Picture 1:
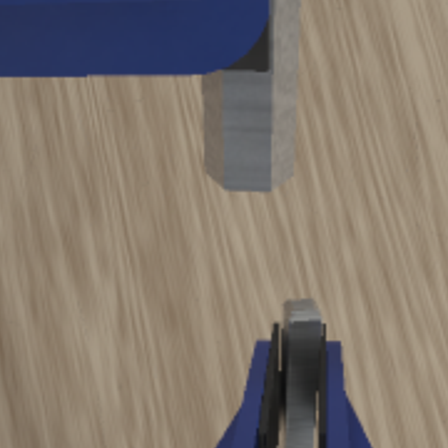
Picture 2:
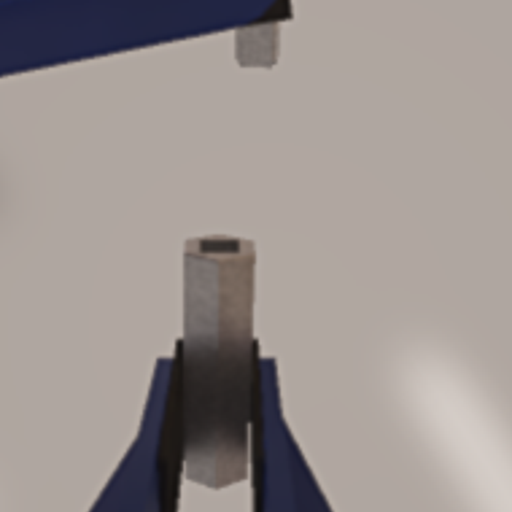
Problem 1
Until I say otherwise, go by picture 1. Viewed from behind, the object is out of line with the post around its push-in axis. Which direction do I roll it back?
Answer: Counterclockwise
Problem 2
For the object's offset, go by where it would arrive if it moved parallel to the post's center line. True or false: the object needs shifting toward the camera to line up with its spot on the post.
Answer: False
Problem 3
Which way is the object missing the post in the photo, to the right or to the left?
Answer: It's missing it to the left.
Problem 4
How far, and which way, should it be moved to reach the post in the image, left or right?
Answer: 9.3 mm right
